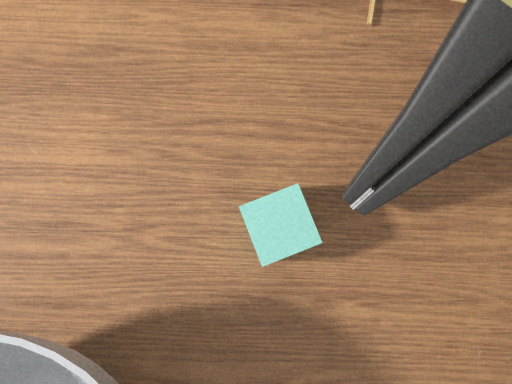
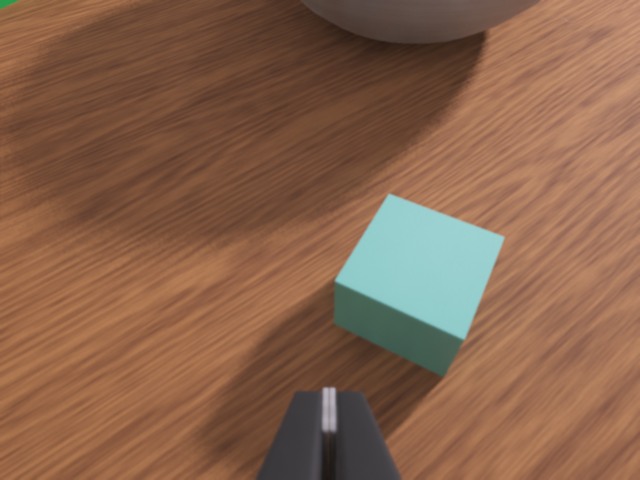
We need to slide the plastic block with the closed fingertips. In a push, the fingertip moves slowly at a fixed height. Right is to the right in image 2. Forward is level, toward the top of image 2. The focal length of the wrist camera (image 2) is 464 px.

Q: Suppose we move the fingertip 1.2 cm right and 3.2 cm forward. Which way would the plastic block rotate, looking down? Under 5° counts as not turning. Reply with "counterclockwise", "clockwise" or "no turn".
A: clockwise

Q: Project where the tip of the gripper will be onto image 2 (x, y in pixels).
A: [370, 303]

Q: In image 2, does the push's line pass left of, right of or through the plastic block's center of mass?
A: Left of it
